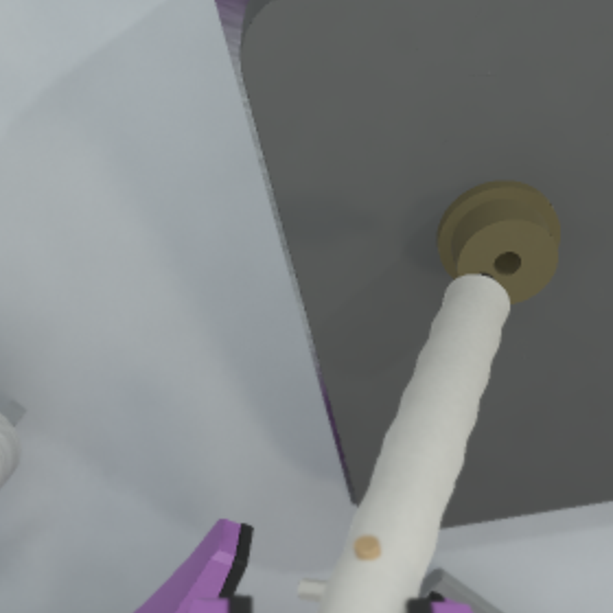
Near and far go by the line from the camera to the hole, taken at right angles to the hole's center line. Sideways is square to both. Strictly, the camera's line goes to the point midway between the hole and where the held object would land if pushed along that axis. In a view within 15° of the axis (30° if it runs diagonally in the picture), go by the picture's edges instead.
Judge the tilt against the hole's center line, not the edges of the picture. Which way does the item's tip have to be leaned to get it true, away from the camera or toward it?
Toward
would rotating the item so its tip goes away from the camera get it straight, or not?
no
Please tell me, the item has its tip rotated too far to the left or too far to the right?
Too far to the right.
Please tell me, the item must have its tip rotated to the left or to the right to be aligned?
To the left.
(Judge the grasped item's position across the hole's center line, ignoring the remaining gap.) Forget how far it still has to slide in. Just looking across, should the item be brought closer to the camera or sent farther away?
farther away
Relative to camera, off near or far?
Near
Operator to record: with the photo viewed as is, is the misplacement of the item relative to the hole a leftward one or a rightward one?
Leftward
